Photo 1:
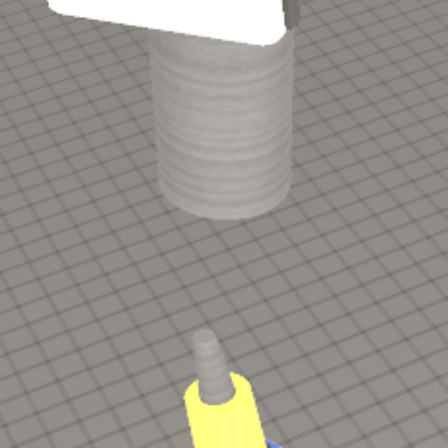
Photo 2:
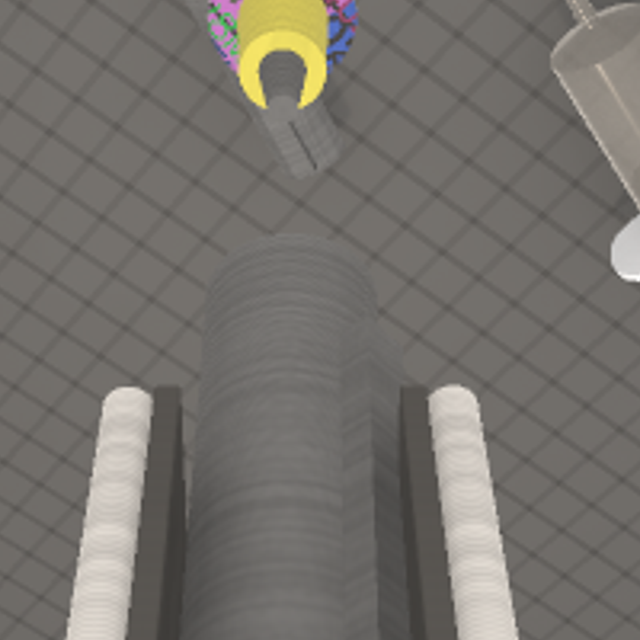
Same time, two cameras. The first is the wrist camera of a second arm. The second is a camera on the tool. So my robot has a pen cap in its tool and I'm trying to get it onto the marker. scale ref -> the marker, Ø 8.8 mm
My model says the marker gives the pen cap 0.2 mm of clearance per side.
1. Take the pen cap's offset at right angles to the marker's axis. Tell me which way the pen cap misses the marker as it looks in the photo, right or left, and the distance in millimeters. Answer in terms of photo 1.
Right, 5.9 millimeters

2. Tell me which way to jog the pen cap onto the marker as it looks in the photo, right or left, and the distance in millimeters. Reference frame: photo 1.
Left, 5.9 millimeters

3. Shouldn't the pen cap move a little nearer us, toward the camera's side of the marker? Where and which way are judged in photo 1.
No

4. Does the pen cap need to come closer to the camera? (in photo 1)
No.

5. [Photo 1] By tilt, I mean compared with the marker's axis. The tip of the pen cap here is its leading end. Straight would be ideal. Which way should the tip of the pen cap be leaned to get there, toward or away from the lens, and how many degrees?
Toward the lens, 7°
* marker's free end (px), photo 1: (203, 336)
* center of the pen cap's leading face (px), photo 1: (225, 181)
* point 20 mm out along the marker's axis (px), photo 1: (165, 180)
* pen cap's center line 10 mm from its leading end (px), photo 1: (222, 93)
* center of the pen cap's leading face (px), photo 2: (291, 297)
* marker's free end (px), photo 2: (282, 109)
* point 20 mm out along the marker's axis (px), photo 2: (282, 215)
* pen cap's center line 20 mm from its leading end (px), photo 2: (288, 489)
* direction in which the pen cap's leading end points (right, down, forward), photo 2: [0.02, -0.62, 0.78]
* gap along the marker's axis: 20.7 mm
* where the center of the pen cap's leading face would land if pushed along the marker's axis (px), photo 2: (290, 180)
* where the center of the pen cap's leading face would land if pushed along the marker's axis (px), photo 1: (258, 343)
